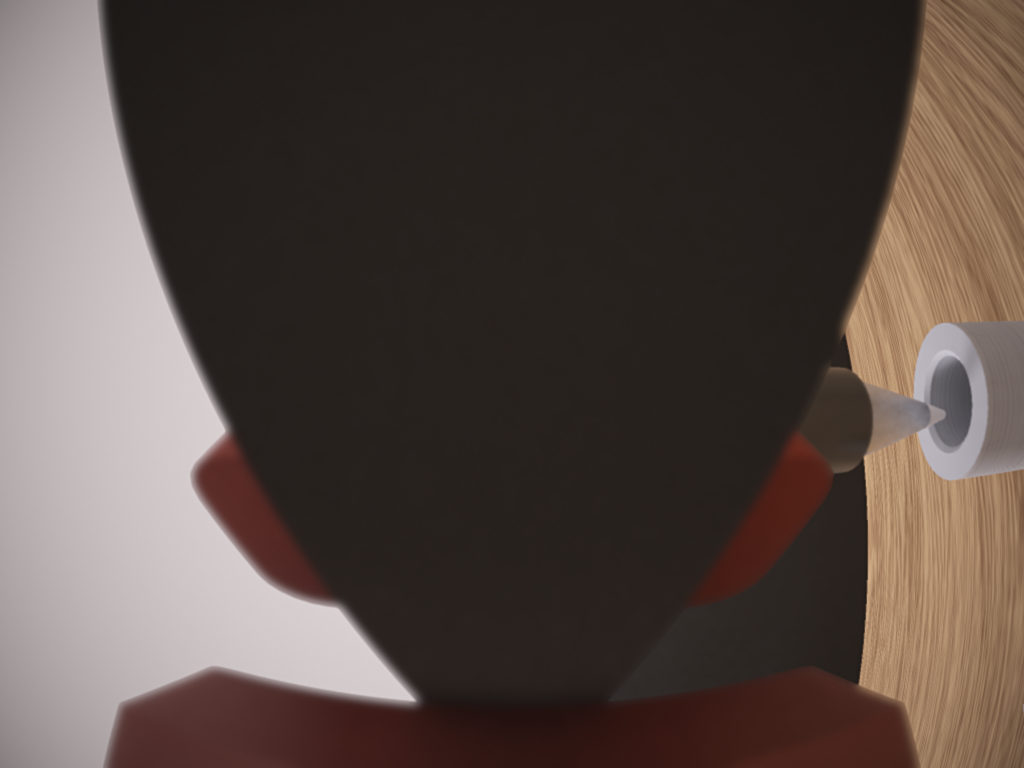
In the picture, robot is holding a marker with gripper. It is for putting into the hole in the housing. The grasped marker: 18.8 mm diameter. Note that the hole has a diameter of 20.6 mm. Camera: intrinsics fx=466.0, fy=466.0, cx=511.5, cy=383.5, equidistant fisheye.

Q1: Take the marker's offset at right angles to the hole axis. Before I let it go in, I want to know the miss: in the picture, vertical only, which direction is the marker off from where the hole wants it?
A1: Down
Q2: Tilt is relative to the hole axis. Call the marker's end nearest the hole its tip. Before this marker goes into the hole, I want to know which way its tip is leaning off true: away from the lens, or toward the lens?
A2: Away from the lens
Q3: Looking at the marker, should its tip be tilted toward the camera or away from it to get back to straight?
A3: toward
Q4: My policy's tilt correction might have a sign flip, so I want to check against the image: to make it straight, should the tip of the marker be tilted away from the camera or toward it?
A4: The tip should be tilted toward the camera.
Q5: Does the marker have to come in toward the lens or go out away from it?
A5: out
